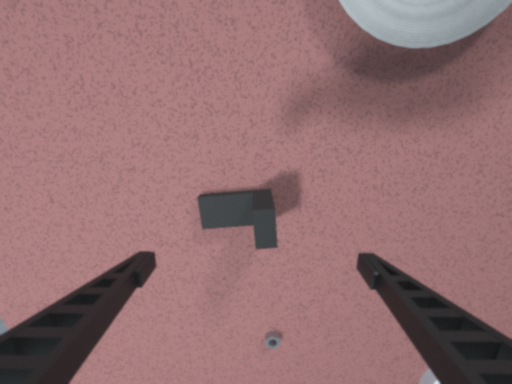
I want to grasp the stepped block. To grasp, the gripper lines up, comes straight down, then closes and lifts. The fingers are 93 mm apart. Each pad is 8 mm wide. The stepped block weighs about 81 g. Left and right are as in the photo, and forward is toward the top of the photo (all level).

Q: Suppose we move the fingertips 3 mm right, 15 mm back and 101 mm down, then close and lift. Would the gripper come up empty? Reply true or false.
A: true
